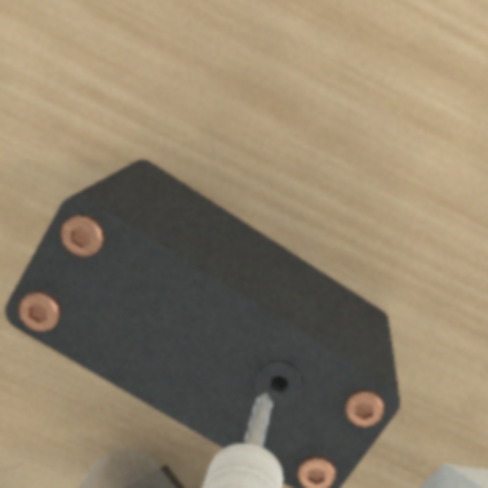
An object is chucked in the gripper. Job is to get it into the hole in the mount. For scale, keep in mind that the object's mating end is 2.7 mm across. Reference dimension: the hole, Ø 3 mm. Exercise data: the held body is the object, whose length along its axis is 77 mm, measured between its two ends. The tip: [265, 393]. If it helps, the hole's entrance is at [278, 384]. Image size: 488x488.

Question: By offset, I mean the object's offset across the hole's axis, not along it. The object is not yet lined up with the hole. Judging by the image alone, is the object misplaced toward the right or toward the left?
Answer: Toward the left
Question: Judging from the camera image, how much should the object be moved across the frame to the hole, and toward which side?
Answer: 1.8 mm toward the right
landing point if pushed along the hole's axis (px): [270, 374]
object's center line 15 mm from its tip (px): [255, 434]
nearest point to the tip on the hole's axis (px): [274, 404]
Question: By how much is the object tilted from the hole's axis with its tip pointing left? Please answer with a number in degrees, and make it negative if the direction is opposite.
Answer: 0.0
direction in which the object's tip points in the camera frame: [0.00, -0.34, 0.94]
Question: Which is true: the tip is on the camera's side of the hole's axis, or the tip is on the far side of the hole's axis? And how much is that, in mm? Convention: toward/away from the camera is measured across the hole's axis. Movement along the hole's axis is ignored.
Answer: 1.5 mm to the camera's side
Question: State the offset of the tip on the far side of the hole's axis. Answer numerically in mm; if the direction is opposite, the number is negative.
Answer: -1.5
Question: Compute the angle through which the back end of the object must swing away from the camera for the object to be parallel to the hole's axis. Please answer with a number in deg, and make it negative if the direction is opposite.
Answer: 0.0
